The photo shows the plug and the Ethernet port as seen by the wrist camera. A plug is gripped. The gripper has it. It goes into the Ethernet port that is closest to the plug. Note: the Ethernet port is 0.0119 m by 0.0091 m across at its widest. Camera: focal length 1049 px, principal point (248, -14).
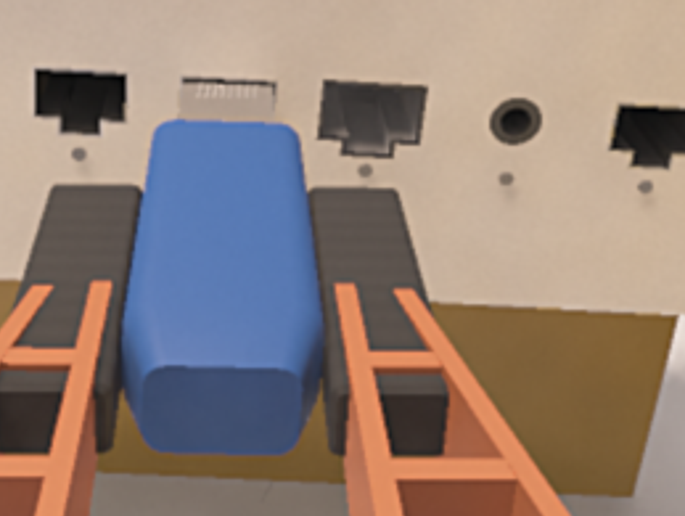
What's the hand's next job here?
It's lined up and straight, so slide it straight in.
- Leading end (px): (226, 106)
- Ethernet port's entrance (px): (227, 104)
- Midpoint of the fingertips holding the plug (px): (224, 212)
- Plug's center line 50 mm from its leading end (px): (222, 370)
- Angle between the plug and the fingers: 0 deg
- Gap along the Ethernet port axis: 0.0007 m
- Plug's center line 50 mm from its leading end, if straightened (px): (222, 370)
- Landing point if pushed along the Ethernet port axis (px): (226, 104)
